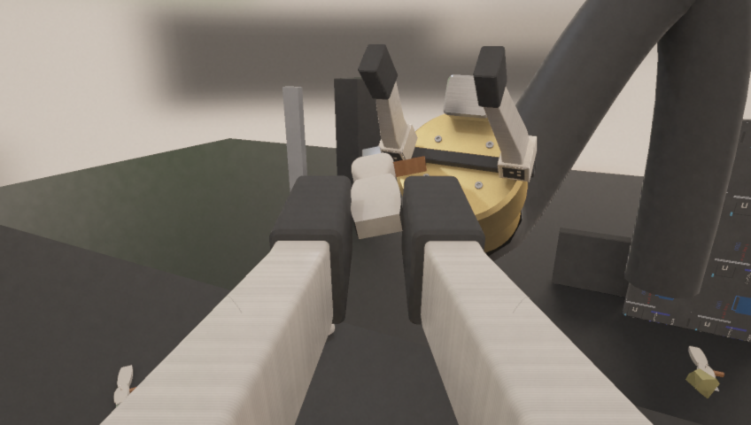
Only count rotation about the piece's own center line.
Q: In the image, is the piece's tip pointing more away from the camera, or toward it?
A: Away
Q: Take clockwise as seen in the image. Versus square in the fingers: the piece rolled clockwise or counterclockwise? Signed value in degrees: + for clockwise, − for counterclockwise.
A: -11
